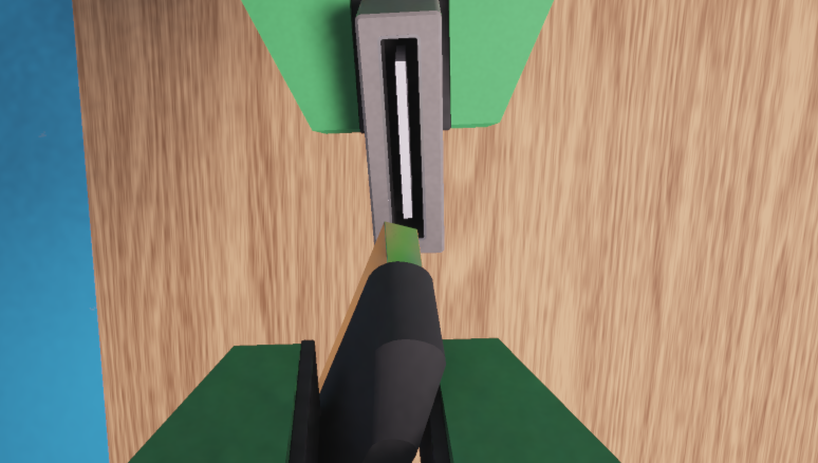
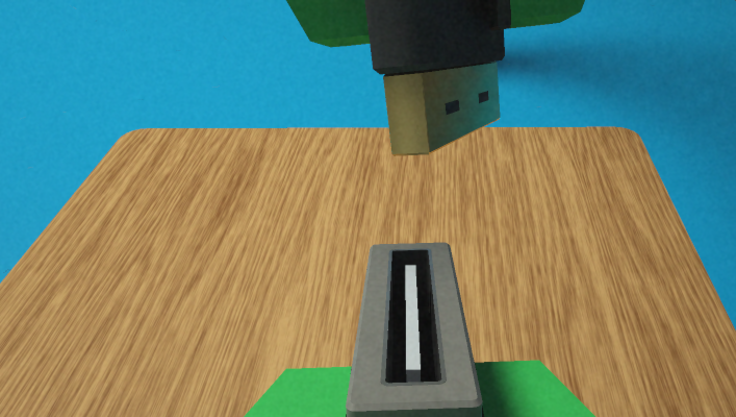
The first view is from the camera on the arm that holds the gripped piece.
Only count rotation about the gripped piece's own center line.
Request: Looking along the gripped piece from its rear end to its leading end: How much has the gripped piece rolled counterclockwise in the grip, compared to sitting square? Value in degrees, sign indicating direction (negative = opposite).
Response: -18.6
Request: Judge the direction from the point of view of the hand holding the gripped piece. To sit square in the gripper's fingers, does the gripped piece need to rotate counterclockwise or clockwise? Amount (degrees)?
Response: Counterclockwise, 18.6°
